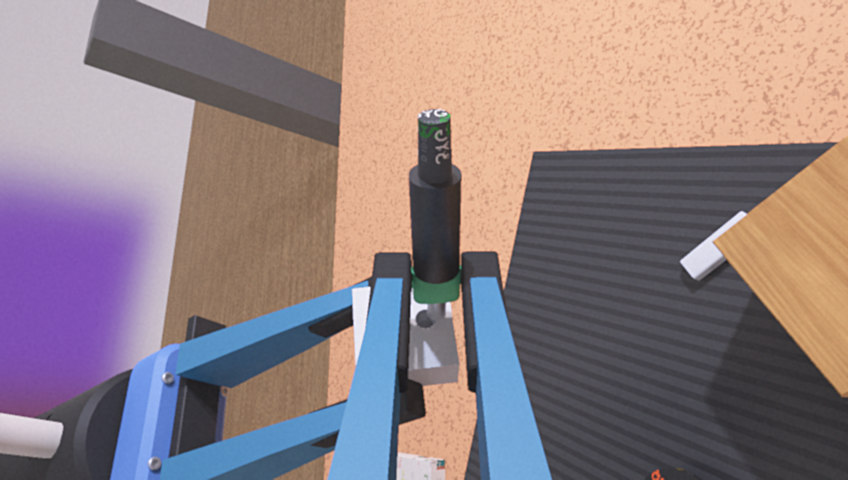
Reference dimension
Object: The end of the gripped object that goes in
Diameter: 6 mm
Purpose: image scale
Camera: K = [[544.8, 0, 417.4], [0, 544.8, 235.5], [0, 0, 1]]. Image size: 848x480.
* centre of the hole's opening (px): x=425, y=318
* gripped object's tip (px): x=436, y=313
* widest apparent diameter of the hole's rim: 20 px
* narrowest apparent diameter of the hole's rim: 18 px
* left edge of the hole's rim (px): x=415, y=318
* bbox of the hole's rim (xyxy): [415, 309, 435, 328]
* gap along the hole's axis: 3 mm
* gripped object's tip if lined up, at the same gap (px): x=425, y=314
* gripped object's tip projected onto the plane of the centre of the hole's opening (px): x=436, y=317
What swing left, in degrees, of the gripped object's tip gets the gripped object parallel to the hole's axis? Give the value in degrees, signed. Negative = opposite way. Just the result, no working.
1
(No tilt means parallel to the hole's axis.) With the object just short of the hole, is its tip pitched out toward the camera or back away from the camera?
Out toward the camera
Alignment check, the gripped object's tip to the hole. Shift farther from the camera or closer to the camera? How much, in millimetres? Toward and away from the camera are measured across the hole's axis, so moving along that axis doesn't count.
0 mm
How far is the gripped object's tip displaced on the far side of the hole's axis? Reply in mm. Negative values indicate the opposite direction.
0
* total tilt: 18°
